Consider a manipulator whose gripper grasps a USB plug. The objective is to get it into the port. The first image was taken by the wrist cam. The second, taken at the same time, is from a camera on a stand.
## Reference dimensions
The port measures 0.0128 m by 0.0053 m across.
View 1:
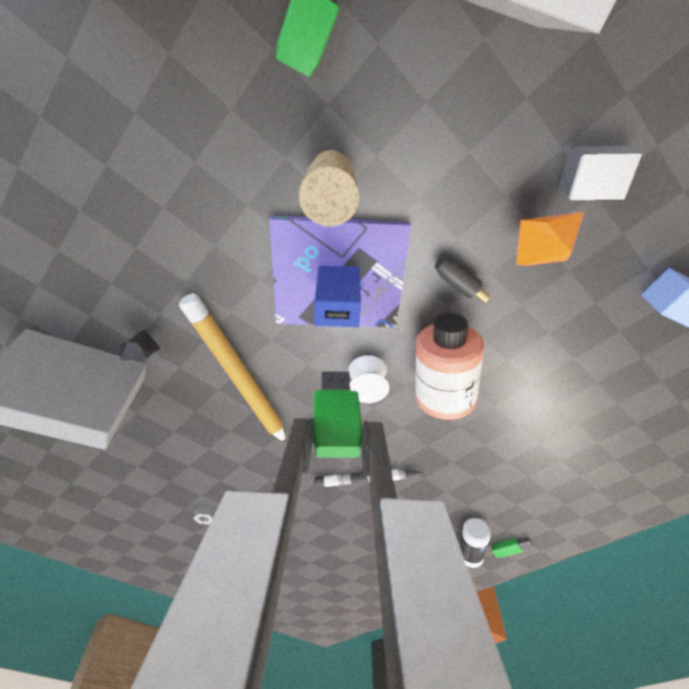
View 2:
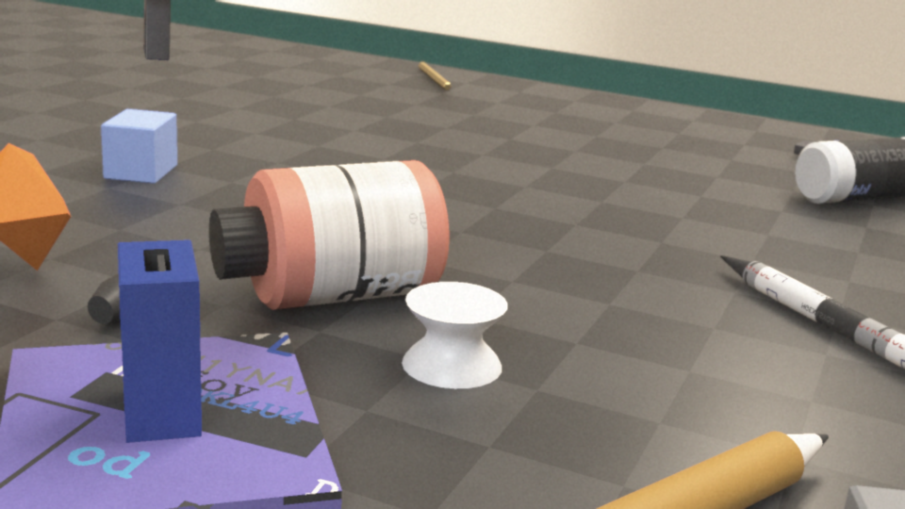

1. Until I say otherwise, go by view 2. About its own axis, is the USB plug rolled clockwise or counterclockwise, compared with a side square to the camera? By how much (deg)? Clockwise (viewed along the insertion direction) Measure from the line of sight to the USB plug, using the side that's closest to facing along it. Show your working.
Across its tip, its midline runs from [144, 54] to [168, 55]
Square to the camera, that would run from [144, 54] to [168, 56]
So it's rolled about 2° counterclockwise
Answer: Counterclockwise, 2°
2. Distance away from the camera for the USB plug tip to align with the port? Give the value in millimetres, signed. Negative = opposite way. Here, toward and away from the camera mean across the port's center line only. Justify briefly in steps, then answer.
View 2: tip at [156, 55], port at [157, 259]
View 1: tip at [335, 374], port at [337, 314]
Let g be the gap along the axis, d the offset away from view 2's camera, and s the offset to the right in view 2
s ≈ 1.1 mm
In view 2 it looks 40.1 mm out along the axis: 0.93 g + 0.37 d = 40.1
In view 1 it looks 0.1 mm across the axis (right is positive): 1.0 d - 0.04 s = 0.1
Solving: g = 43.1 mm, d = 0.1 mm
Answer: -0.1
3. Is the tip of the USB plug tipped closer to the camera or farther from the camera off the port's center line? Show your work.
If it were straight, the USB plug would be seen about 78° from end-on
It's seen about 81° from end-on
Its back end leans 81 - 78 = 3° farther from the camera, so its tip points closer to the camera
Answer: Closer
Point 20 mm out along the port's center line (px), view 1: [336, 339]
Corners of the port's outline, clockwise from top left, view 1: [324, 309], [350, 310], [349, 319], [324, 318]
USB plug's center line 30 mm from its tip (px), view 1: [337, 431]
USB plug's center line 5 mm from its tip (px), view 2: [156, 29]
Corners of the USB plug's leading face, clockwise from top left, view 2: [143, 50], [166, 51], [169, 60], [145, 59]
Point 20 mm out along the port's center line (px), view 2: [154, 168]
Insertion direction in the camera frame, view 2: [-0.07, 0.93, 0.36]
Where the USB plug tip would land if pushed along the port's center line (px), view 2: [162, 259]
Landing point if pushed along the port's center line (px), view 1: [337, 316]
